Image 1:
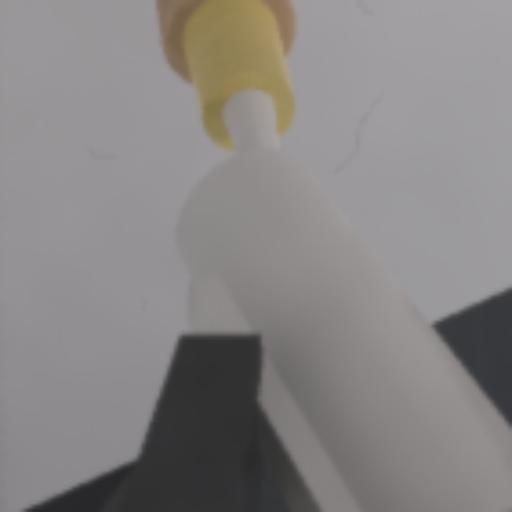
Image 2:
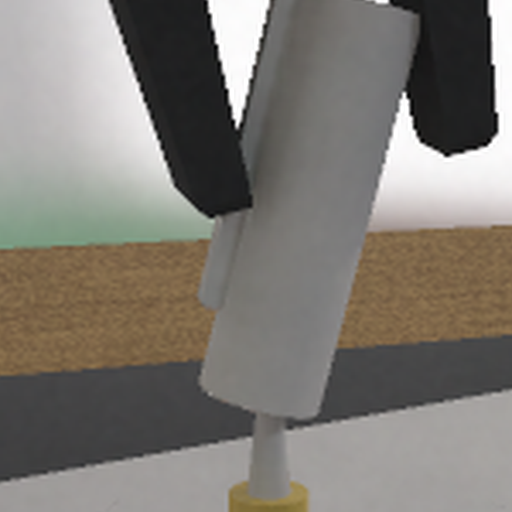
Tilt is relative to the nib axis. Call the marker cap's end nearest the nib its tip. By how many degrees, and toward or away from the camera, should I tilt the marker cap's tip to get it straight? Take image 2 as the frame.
4.2 degrees, away from the camera.
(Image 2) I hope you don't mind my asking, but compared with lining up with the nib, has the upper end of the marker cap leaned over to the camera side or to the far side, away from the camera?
Far side
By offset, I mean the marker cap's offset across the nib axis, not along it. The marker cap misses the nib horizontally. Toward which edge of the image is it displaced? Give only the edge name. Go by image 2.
left
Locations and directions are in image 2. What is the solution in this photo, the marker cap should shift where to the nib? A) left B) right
B
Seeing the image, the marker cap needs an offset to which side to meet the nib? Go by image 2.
The right
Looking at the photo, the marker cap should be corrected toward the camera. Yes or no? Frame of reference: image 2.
No
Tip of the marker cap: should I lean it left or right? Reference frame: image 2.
Right.
